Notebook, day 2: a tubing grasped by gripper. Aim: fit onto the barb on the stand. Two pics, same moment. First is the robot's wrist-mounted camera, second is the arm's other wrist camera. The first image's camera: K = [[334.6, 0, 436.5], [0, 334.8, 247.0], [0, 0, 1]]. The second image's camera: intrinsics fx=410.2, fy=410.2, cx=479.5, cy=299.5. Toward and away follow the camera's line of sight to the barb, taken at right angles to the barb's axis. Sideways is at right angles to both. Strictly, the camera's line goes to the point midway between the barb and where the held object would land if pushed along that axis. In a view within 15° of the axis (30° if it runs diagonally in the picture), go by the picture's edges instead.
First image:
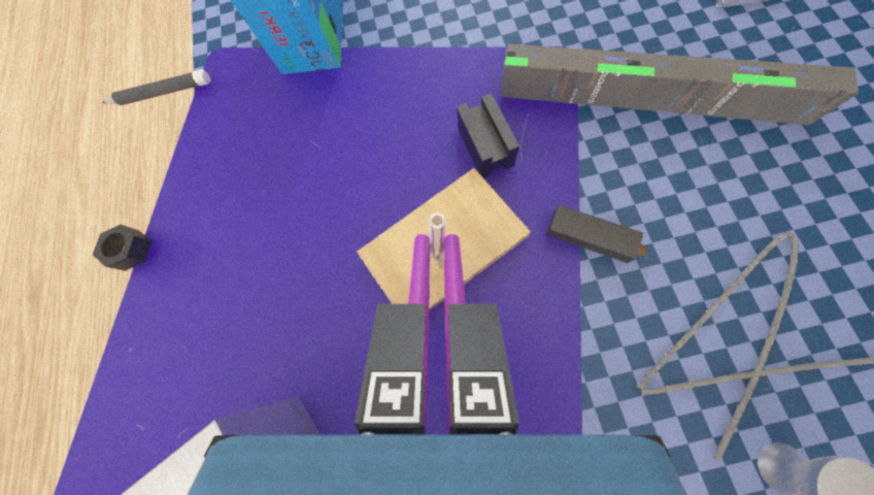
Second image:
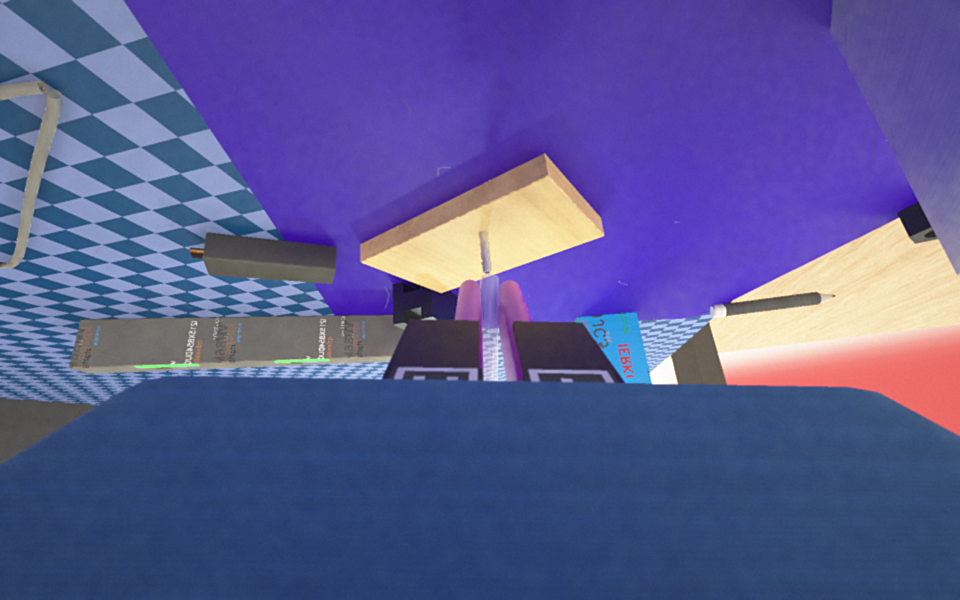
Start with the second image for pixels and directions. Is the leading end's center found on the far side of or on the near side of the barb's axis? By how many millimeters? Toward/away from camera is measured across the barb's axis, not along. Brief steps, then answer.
The second image: leading end at (489, 277), barb at (487, 272)
The first image: leading end at (436, 255), barb at (438, 257)
Let g be the gap along the axis, d the offset away from the second image's camera, and s the offset to the right in the second image
s ≈ 0.7 mm
In the second image it looks 1.9 mm out along the axis: 0.92 g + 0.4 d = 1.9
In the first image it looks 1.6 mm out along the axis: 0.26 g + 0.93 d + 0.26 s = 1.6
Solving: g = 1.6 mm, d = 1.1 mm
Final answer: far side, 1.1 mm
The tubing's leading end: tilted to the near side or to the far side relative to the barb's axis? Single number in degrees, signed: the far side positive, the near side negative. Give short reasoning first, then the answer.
Leading end at (489, 277)
30 mm back along its center line: (488, 353)
If it were straight, that would be at (497, 352)
The difference has a component of 0.5 px to the far side
At about 0.58 px/mm, that's 0.5 / 0.58 = 0.9 mm
Its back end leans asin(0.9 / 30) = 2° that way, so its leading end points to the near side
Final answer: -2
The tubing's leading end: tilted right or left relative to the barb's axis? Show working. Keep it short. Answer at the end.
Leading end at (489, 277)
30 mm back along its center line: (488, 353)
If it were straight, that would be at (497, 352)
The difference has a component of 8.7 px left
At about 2.74 px/mm, that's 8.7 / 2.74 = 3.2 mm
Its back end leans asin(3.2 / 30) = 6° that way, so its leading end points right
Final answer: right
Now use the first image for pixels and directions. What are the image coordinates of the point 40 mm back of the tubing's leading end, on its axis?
(437, 228)
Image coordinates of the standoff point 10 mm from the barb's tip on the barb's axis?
(436, 252)
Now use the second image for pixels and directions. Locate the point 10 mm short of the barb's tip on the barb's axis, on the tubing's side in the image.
(489, 296)
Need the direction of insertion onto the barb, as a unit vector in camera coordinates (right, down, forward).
[-0.09, -0.94, 0.34]
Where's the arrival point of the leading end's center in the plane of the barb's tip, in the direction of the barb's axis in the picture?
(489, 273)
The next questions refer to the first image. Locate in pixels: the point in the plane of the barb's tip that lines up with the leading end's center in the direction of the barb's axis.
(437, 255)
